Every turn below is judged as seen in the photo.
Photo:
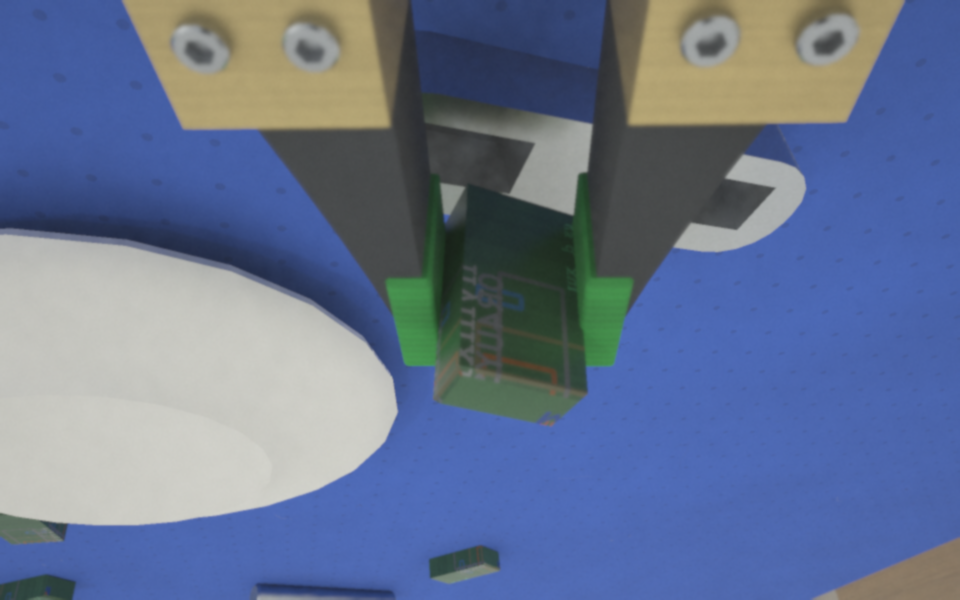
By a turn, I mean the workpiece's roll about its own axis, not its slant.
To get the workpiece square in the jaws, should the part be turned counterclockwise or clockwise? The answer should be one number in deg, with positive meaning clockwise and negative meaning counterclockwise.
-24
